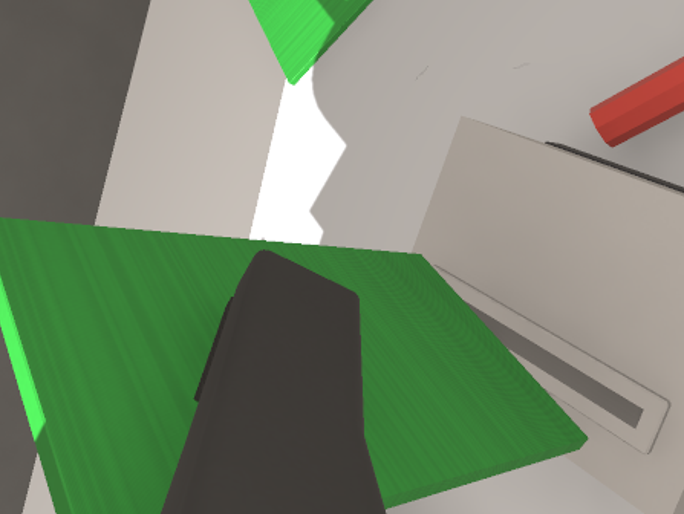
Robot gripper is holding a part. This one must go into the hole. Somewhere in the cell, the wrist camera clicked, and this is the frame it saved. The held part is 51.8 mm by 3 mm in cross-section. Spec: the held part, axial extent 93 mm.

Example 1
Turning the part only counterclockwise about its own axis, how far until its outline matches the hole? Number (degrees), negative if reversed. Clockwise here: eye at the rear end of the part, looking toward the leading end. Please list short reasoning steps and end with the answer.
Across its leading end, its midline runs from (418, 259) to (584, 443)
Matched to the hole, that would run from (404, 285) to (603, 412)
So it's rolled about 16° clockwise
=> 16
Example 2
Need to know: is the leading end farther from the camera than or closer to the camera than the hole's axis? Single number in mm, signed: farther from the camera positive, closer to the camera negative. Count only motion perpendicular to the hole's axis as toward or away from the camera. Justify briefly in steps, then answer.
Leading end at (491, 340), hole at (523, 347)
Gap along the axis ≈ 7.0 mm
Pushed straight in, it lands at (510, 339)
Its miss has a component of 11.9 px farther from the camera
Scale that way ≈ 4.13 px/mm
Offset = 11.9 / 4.13 = 2.9 mm
=> 2.9
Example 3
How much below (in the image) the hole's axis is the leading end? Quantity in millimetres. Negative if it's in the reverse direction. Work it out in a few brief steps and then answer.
Leading end at (491, 340), hole at (523, 347)
Gap along the axis ≈ 7.0 mm
Pushed straight in, it lands at (510, 339)
Its miss has a component of 8.3 px up in the image
Scale that way ≈ 4.94 px/mm
Offset = 8.3 / 4.94 = 1.7 mm
=> -1.7
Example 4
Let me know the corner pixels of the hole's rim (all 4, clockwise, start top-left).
(435, 283), (643, 409), (635, 429), (429, 298)
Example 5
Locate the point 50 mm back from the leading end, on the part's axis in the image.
(310, 352)
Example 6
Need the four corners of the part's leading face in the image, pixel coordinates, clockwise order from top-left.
(421, 254), (589, 438), (579, 449), (414, 264)
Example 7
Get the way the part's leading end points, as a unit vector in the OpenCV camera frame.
[0.69, 0.15, 0.71]
